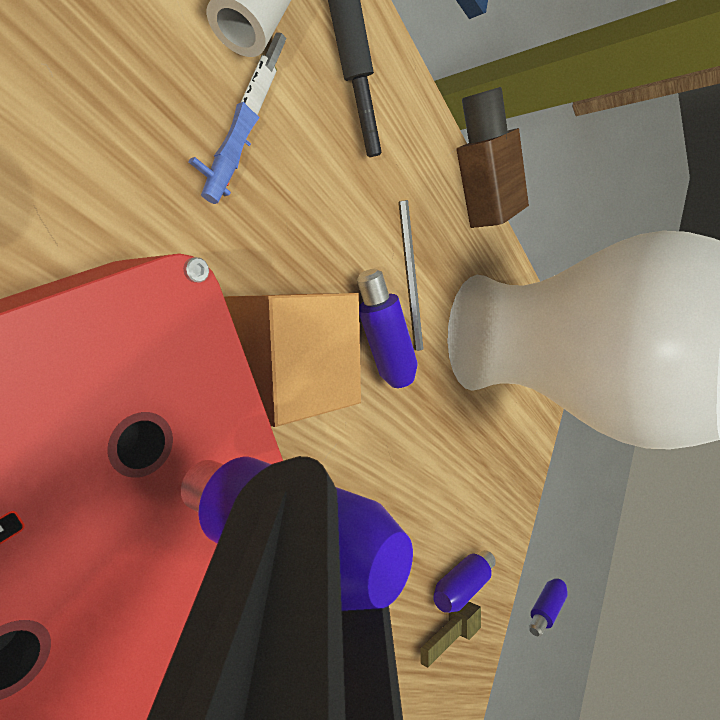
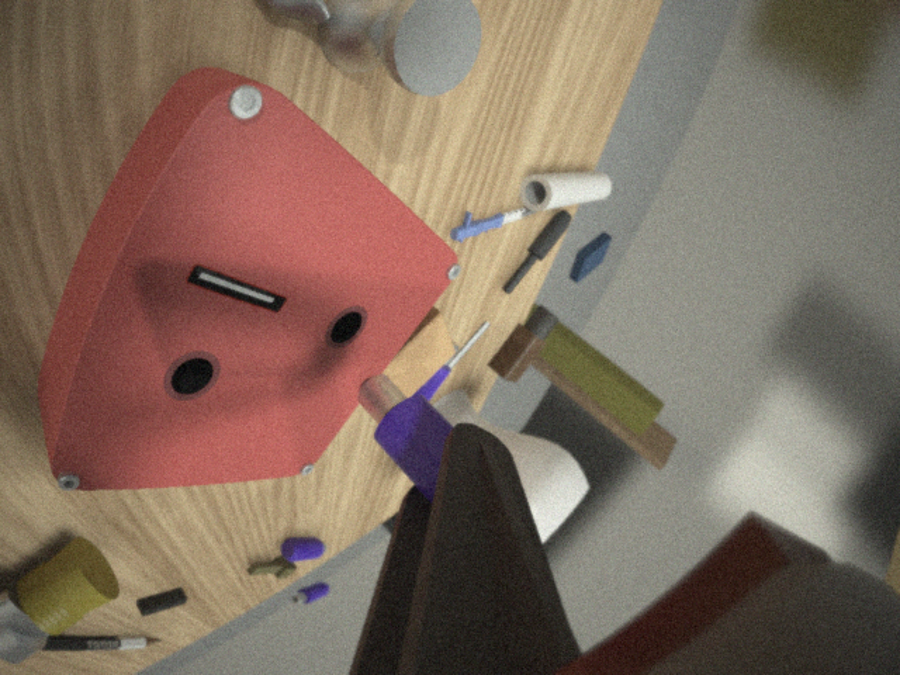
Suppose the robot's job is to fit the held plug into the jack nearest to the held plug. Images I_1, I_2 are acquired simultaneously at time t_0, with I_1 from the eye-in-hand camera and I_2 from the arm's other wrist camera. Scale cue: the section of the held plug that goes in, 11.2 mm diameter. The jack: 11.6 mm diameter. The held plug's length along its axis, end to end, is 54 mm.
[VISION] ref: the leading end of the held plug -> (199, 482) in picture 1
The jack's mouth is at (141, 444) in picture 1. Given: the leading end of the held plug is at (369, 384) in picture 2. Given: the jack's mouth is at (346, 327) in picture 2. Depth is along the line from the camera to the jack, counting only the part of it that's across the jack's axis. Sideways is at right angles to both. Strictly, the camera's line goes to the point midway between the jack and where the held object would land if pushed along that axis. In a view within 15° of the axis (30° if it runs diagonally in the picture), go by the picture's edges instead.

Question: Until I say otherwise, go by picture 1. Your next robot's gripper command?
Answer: Move the held plug 2.9 mm toward the top of the picture and 7.7 mm to the near side. Then guide it straight in.
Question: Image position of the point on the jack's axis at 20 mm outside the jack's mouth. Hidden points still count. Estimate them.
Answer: (186, 461)
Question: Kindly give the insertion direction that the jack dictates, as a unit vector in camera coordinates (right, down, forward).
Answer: [-0.76, -0.08, 0.64]
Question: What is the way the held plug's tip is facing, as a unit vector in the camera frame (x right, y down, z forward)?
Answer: [-0.77, -0.11, 0.63]
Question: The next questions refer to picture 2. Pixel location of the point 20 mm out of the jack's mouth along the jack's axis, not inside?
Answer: (388, 369)
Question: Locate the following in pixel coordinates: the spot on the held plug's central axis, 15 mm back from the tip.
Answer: (402, 421)
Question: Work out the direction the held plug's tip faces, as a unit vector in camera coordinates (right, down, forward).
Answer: [-0.68, -0.62, 0.40]
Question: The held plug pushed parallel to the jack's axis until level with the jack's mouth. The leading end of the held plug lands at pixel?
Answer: (336, 349)
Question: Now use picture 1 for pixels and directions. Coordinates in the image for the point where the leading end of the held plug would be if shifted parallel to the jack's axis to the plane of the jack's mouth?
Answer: (162, 466)
